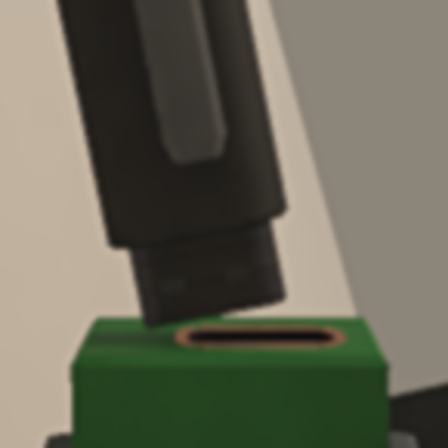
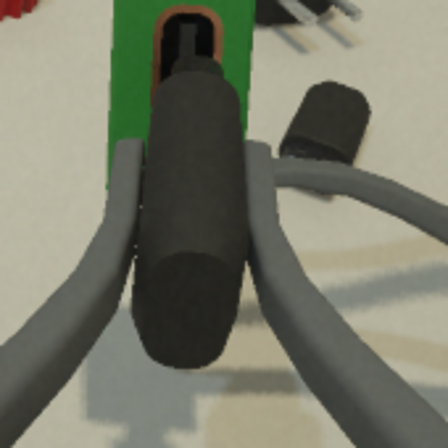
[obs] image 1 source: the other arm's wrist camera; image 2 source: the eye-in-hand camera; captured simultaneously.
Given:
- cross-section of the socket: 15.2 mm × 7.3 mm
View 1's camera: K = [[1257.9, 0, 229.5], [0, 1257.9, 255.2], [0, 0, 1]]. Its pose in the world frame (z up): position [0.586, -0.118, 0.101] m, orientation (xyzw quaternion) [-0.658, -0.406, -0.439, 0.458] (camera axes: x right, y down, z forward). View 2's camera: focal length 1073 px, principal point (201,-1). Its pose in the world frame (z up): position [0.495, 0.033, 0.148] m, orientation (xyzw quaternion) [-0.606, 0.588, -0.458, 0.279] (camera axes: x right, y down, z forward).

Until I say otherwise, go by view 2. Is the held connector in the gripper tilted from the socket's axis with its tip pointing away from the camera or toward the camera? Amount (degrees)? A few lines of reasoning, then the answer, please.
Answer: Tip at (193,104)
30 mm back along its center line: (190,230)
If it were straight, that would be at (212,181)
The difference has a component of 43.9 px away from the camera
At about 8.65 px/mm, that's 43.9 / 8.65 = 5.1 mm
Its rear end leans asin(5.1 / 30) = 10° that way, so its tip points toward the camera
So: toward, 10°

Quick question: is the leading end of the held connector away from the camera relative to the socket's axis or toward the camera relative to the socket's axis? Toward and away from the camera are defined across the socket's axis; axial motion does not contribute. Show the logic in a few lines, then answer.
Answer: View 2: tip at (193,104), socket at (186,66)
View 1: tip at (215,312), socket at (260,336)
Let g be the gap along the axis, d the offset away from view 2's camera, and s the offset to the right in view 2
s ≈ -0.4 mm
In view 2 it looks 5.2 mm out along the axis: 0.25 g + 0.97 d + 0.01 s = 5.2
In view 1 it looks 2.4 mm out along the axis: 0.97 g - 0.07 d - 0.21 s = 2.4
Solving: g = 2.7 mm, d = 4.7 mm
So: away

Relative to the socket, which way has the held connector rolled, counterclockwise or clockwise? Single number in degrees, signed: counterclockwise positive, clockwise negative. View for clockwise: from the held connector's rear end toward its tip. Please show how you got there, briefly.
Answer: Across its tip, its midline runs from (167,101) to (218,107)
Matched to the socket, that would run from (167,103) to (218,106)
So it's rolled about 3° clockwise
So: -3

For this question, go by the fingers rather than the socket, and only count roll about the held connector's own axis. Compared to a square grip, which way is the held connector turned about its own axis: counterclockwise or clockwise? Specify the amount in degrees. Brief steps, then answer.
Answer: Across its tip, its midline runs from (167,101) to (218,107)
Square in the fingers, that would run from (167,104) to (218,105)
So it's rolled about 6° clockwise
So: clockwise, 6°

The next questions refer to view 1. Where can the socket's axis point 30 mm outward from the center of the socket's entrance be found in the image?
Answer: (261,40)

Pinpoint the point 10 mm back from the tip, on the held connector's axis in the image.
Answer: (196,216)

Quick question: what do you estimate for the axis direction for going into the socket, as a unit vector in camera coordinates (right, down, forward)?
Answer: [0.00, 0.99, 0.16]

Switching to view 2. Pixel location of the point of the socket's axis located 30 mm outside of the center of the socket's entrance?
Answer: (204,133)

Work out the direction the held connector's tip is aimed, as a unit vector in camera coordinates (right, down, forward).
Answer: [0.00, -0.37, 0.93]

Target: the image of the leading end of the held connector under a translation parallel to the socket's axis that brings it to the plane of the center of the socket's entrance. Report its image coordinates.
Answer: (191,99)

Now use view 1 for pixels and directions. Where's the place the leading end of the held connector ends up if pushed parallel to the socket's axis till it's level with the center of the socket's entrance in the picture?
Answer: (215,338)

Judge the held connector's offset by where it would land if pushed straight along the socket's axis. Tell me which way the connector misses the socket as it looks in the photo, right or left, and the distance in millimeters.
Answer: Left, 4.6 millimeters

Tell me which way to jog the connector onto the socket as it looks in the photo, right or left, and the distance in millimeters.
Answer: Right, 4.6 millimeters
